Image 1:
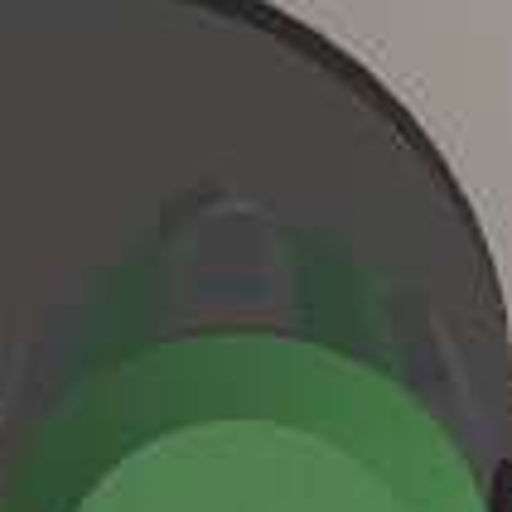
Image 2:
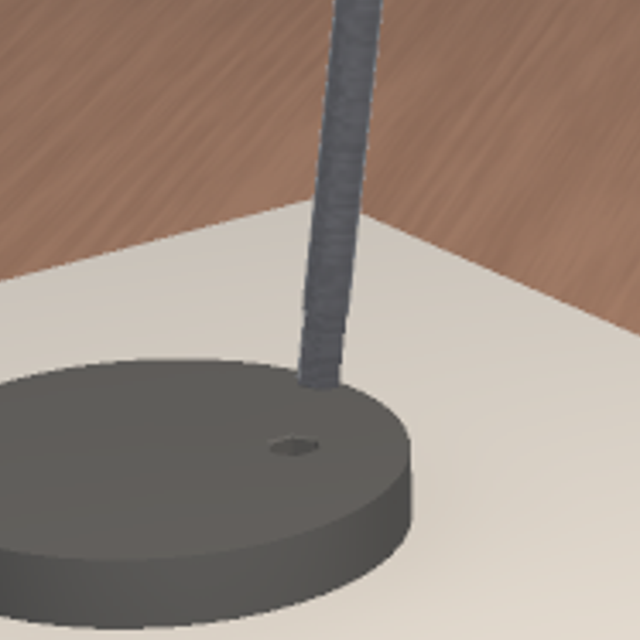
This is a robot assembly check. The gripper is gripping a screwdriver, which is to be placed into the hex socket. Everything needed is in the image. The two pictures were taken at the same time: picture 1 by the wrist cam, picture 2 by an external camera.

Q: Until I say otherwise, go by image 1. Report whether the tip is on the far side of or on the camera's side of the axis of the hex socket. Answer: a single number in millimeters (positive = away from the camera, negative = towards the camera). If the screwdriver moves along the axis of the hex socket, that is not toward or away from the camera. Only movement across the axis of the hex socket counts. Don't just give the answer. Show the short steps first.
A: Image 1: tip at (233, 237), hex socket at (201, 232)
Image 2: tip at (317, 384), hex socket at (293, 445)
Let g be the gap along the axis, d the offset away from image 1's camera, and s the offset to the right in image 1
s ≈ 2.3 mm
In image 1 it looks 0.0 mm out along the axis: 0.29 g + 0.96 d - 0.01 s = 0.0
In image 2 it looks 7.7 mm out along the axis: 0.92 g - 0.19 d - 0.33 s = 7.7
Solving: g = 8.7 mm, d = -2.6 mm
Answer: -2.6

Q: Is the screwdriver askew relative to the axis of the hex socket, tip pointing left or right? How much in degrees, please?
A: 1° left

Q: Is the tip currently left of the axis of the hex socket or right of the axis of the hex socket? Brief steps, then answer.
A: Tip at (233, 237), hex socket at (201, 232)
Gap along the axis ≈ 8.7 mm
Pushed straight in, it lands at (237, 202)
Its miss has a component of 32.5 px right
Scale that way ≈ 13.99 px/mm
Offset = 32.5 / 13.99 = 2.3 mm
Answer: right

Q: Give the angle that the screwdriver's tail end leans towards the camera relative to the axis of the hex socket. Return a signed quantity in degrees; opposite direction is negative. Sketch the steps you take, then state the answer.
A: If it were straight, the screwdriver would be seen about 17° from end-on
It's seen about 8° from end-on
Its tail end leans 17 - 8 = 9° towards the camera, so its tip points away from the camera
Answer: +9
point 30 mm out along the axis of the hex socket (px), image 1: (181, 366)
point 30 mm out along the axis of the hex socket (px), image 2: (284, 227)
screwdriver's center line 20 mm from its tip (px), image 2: (333, 235)
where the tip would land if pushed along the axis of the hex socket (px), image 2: (319, 446)
